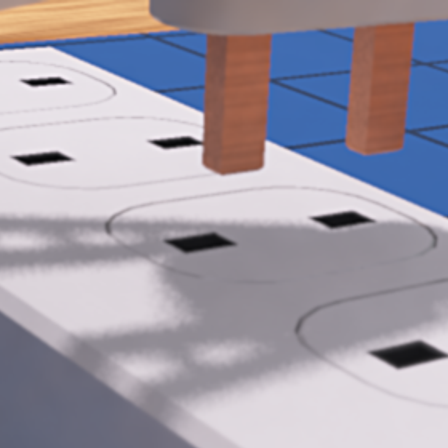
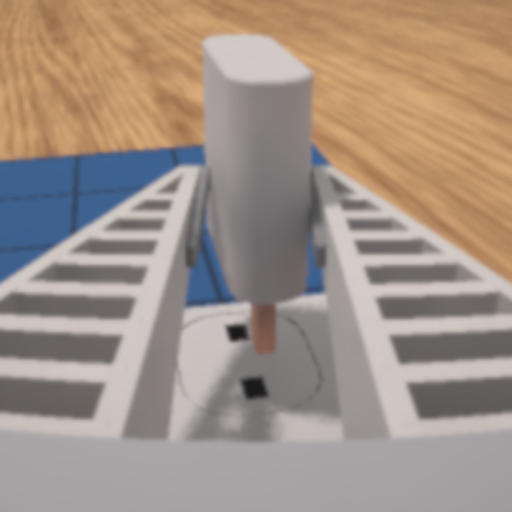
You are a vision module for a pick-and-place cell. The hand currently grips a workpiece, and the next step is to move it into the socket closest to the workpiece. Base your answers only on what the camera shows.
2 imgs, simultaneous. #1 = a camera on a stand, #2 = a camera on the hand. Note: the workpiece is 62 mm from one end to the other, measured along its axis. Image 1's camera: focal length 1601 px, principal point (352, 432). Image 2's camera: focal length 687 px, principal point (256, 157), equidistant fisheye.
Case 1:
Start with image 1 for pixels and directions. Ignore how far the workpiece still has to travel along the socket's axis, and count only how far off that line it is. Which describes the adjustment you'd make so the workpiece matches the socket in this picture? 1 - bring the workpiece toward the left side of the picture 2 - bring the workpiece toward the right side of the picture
1
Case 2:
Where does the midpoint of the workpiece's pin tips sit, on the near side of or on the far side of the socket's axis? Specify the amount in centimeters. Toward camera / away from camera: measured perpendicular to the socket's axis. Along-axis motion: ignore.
0.03 cm to the near side
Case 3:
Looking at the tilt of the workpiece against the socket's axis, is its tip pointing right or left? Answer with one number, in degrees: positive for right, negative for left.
0
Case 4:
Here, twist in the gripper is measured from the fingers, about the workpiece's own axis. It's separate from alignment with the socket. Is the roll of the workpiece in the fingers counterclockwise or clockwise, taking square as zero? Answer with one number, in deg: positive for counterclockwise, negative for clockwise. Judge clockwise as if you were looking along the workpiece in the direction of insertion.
12
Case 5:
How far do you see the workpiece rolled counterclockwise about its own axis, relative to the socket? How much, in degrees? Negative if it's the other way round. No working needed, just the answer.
1
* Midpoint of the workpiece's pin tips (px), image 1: (305, 159)
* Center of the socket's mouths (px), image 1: (273, 230)
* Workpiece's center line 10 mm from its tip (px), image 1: (311, 79)
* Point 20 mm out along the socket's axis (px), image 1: (283, 71)
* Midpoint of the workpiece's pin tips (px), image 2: (252, 319)
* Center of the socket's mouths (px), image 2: (245, 358)
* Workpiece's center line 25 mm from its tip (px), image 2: (252, 224)
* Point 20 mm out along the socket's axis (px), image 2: (244, 287)
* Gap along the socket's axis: 0.94 cm
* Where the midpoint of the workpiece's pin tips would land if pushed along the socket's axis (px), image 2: (252, 351)
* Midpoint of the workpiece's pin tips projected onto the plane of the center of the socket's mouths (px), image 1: (300, 233)
